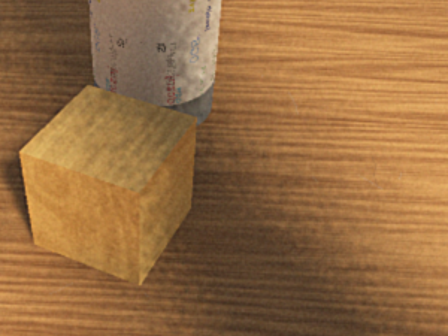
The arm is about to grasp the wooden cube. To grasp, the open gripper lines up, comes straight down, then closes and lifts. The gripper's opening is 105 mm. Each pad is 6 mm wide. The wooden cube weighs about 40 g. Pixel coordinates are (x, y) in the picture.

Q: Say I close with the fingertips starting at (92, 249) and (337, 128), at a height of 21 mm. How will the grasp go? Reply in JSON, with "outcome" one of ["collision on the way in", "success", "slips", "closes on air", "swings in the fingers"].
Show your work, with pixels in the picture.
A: Way in: clear.
The fingers overlap it by 20 mm from their tips.
They meet a corner or a slope.
That's too steep for friction to hold.
Answer: {"outcome": "slips"}
